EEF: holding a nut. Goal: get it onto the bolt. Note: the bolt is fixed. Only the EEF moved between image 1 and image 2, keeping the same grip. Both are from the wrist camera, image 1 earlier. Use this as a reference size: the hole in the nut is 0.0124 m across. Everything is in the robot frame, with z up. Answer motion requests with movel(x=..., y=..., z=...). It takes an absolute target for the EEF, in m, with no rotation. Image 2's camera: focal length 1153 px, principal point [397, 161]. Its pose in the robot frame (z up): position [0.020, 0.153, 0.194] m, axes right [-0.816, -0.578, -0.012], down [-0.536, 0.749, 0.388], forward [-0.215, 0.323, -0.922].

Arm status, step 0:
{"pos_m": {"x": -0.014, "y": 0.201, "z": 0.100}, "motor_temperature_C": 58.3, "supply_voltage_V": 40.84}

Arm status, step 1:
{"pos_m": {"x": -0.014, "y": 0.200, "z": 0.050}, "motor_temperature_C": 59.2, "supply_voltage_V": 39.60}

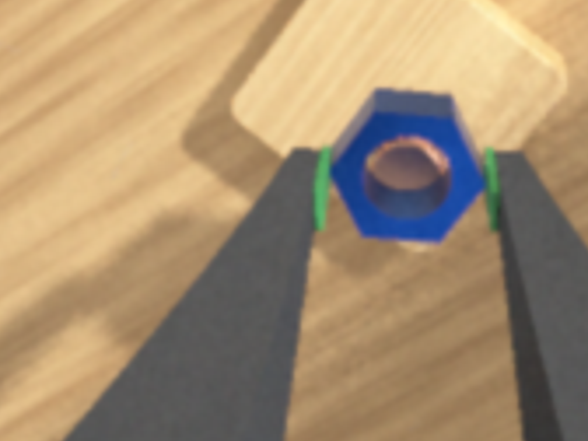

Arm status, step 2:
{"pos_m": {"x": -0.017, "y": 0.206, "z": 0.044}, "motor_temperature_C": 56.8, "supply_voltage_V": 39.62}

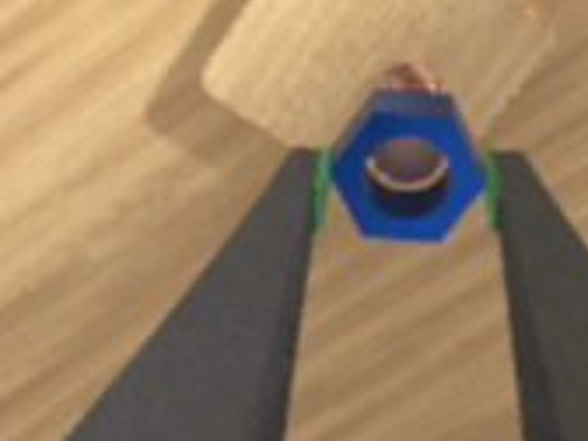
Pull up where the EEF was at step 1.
{"x": -0.014, "y": 0.200, "z": 0.050}
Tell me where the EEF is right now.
{"x": -0.017, "y": 0.206, "z": 0.044}
